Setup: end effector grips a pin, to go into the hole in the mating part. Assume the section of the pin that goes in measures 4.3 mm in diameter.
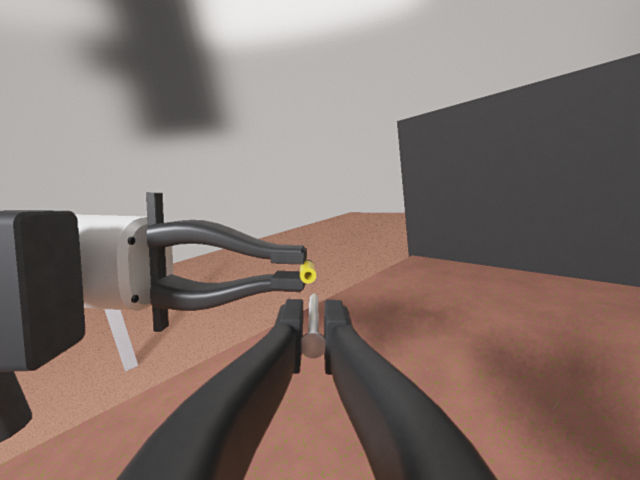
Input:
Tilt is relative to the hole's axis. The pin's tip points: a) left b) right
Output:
b
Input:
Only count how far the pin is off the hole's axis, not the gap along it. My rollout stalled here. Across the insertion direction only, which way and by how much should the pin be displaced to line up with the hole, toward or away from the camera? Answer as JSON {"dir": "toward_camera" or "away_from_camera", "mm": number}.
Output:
{"dir": "toward_camera", "mm": 7.5}
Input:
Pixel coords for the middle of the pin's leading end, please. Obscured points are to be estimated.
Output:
x=314, y=293
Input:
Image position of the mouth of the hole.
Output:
x=308, y=275
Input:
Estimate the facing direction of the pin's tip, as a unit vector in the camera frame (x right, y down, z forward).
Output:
[0.00, -0.14, 0.99]
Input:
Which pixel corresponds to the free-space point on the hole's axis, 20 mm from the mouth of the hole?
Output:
x=309, y=286
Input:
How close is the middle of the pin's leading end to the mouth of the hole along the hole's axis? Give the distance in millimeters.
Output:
10.1 mm
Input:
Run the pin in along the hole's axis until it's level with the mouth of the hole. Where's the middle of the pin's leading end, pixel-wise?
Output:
x=313, y=288
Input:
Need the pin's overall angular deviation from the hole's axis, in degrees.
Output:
4°
